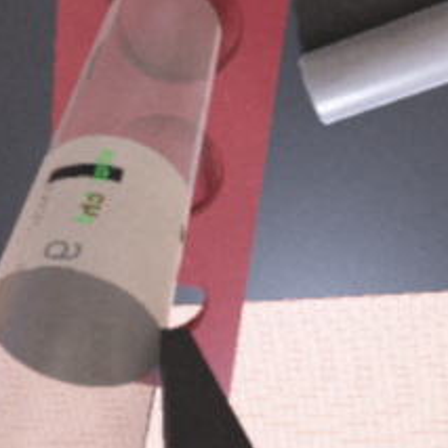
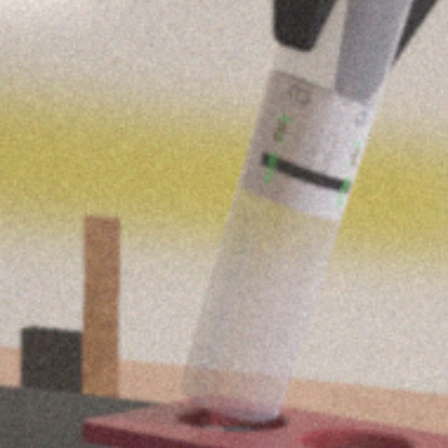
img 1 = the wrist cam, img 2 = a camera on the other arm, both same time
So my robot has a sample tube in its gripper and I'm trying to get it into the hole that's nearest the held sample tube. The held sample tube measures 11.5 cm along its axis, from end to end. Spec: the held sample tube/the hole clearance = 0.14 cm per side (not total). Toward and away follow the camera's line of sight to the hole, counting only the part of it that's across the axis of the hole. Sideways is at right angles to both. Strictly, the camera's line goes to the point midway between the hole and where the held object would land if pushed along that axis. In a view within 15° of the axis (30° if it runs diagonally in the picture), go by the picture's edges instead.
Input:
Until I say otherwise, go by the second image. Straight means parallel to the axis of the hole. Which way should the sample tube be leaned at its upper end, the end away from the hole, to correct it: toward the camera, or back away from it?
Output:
Back away from it
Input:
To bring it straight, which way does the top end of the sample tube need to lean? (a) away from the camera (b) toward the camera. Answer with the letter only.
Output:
a
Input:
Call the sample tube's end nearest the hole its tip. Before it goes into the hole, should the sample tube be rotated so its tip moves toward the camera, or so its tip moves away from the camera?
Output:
It should be rotated so its tip moves toward the camera.
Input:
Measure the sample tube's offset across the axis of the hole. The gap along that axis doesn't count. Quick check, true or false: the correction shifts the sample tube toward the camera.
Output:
False
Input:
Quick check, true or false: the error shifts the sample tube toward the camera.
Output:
True
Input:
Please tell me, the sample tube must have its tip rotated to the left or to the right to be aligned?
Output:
To the right.
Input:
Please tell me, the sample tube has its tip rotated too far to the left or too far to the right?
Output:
Too far to the left.
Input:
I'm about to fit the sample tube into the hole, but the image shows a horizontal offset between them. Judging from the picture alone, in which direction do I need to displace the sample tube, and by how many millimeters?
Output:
Right, 1.3 mm.
